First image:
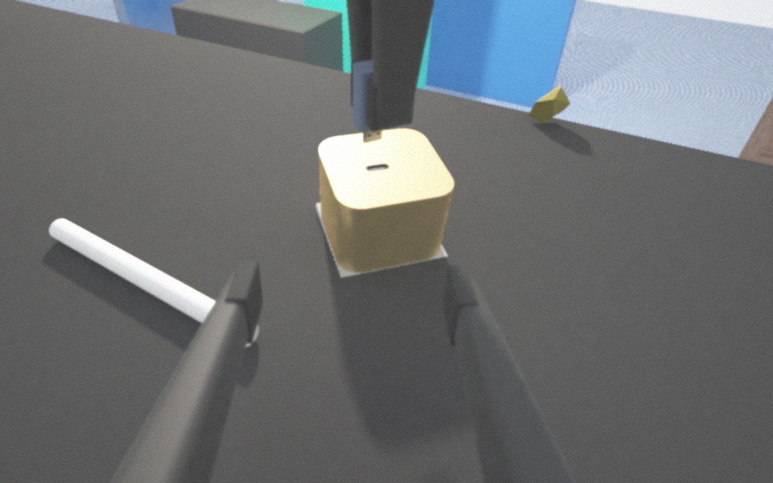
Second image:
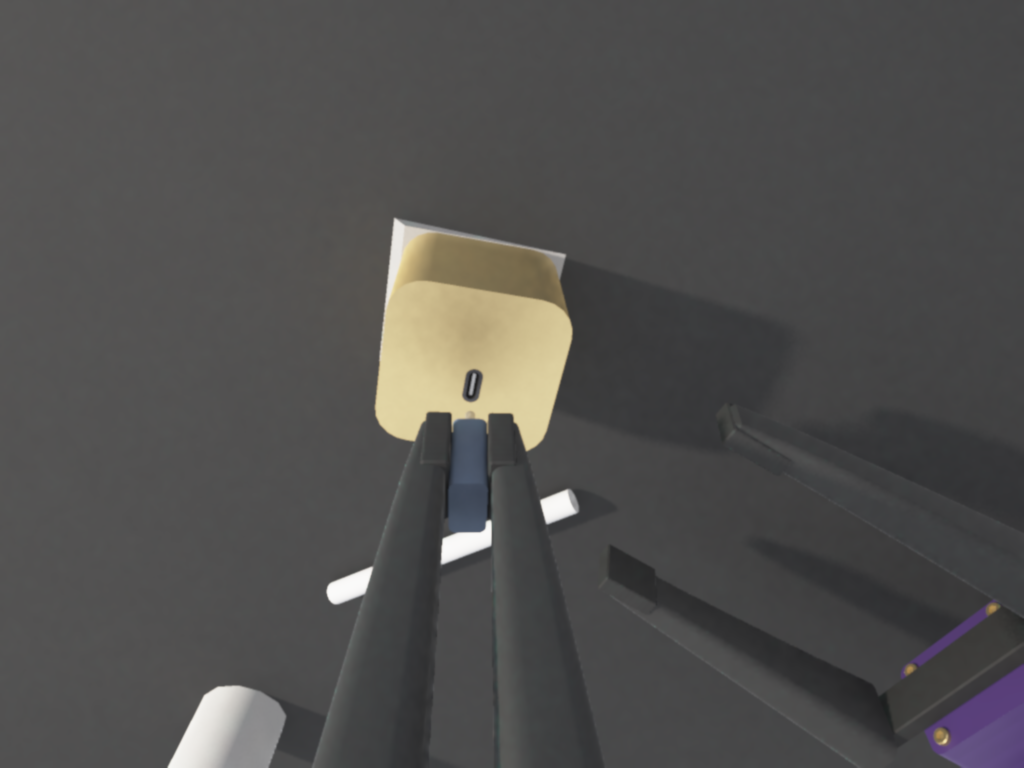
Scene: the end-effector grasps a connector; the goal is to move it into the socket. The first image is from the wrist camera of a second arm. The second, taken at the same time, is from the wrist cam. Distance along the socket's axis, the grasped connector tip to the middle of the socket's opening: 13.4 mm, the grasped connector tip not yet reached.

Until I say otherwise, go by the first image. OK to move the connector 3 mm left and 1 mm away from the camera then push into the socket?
Not yet. That move goes the wrong way. Turn the connector 8 deg clockwise, as seen from its rear end. Shift the connector 3 mm right and 1 mm away from the camera. Then push it straight in.
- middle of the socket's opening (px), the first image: (377, 167)
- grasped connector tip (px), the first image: (372, 140)
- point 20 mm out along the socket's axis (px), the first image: (380, 124)
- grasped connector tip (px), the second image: (470, 423)
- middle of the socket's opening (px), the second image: (472, 385)
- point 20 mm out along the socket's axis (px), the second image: (471, 429)
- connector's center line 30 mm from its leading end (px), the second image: (467, 507)
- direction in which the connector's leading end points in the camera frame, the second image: [-0.04, -0.54, 0.84]
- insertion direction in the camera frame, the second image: [-0.04, -0.52, 0.85]
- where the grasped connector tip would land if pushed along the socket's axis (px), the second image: (471, 395)
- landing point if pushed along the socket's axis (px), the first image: (370, 168)
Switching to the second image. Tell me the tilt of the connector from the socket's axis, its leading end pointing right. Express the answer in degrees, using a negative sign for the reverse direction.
0
